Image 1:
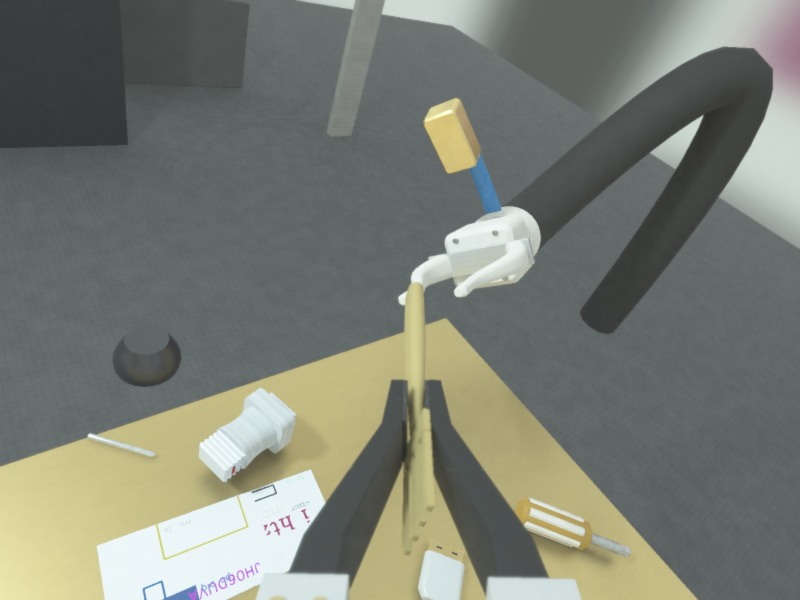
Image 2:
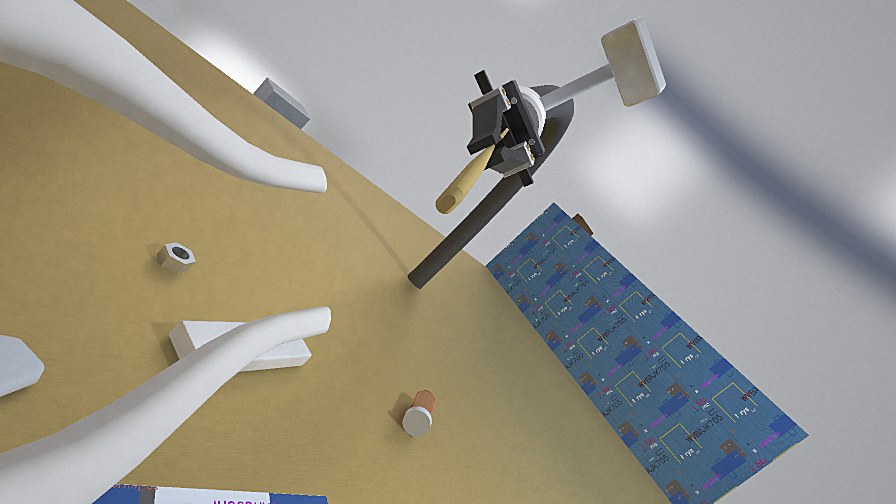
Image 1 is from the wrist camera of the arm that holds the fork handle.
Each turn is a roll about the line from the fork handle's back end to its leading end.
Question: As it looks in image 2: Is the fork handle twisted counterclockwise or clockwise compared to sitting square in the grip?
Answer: counterclockwise

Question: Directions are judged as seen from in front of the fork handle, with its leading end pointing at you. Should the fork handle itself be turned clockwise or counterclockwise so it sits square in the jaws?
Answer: clockwise

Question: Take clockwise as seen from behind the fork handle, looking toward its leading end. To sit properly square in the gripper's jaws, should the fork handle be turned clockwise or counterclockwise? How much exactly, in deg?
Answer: counterclockwise, 19°

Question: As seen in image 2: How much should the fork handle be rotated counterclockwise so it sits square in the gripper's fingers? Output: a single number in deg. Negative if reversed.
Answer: -19
